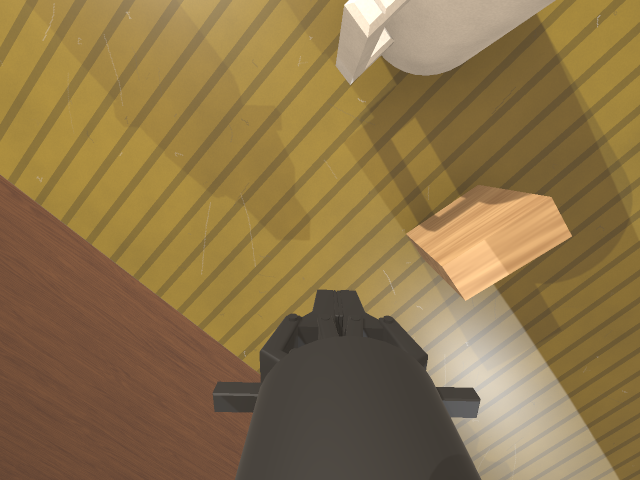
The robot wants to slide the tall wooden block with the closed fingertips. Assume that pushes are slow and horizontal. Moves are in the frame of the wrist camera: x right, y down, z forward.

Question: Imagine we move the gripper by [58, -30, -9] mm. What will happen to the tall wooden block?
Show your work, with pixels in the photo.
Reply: The push goes from [336, 302] to [440, 252].
In the photo, it goes mostly right.
The center of mass is at [472, 234]. Projected to the push's height, it's at [479, 238].
The push's line passes through the center of mass.
Pushing right, through the center of mass, slides it with almost no turn.
Answer: It slides along with almost no turn.
